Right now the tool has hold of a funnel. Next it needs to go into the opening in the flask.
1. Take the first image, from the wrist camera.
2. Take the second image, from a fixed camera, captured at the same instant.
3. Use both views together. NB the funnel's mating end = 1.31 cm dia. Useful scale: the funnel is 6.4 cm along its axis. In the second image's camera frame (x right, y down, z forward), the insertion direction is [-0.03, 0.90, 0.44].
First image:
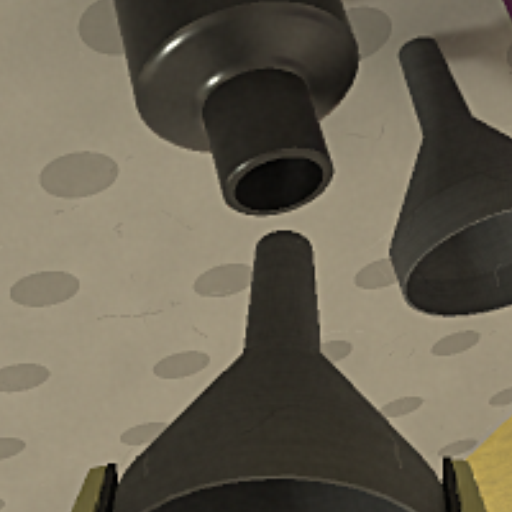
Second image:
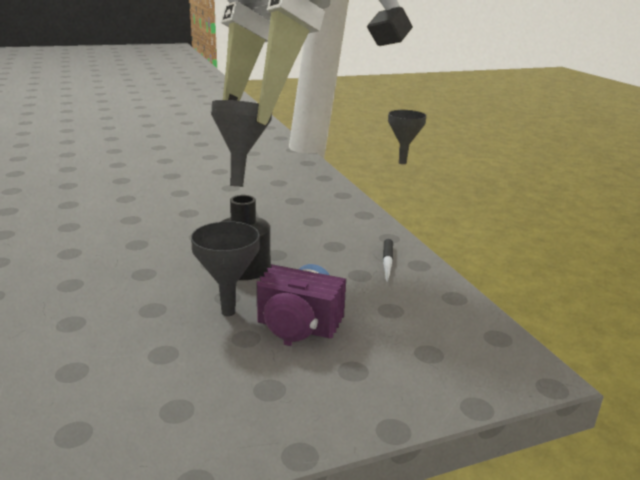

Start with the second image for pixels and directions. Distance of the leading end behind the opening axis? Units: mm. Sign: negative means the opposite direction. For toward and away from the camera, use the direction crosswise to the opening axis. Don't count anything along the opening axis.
-1
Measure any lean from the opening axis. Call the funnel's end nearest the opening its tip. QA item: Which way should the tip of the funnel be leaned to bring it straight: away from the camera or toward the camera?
The tip should be leaned 20° away from the camera.
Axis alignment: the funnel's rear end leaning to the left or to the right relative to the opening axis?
Right
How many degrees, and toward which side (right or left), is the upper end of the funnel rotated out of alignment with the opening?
6° to the right
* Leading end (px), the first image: (284, 251)
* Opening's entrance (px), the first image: (279, 184)
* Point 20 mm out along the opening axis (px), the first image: (306, 277)
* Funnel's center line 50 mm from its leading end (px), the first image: (280, 488)
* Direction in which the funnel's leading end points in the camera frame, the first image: [-0.02, -0.65, 0.76]
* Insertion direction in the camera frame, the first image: [-0.25, -0.80, 0.54]
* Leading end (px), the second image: (236, 186)
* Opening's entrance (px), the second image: (242, 199)
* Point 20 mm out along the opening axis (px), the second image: (242, 176)
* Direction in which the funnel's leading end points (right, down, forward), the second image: [-0.08, 0.99, 0.09]
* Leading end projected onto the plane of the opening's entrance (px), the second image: (237, 199)
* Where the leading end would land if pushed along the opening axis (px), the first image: (269, 199)
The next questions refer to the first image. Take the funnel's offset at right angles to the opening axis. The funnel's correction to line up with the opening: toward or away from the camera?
Toward
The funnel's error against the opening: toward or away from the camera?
Away
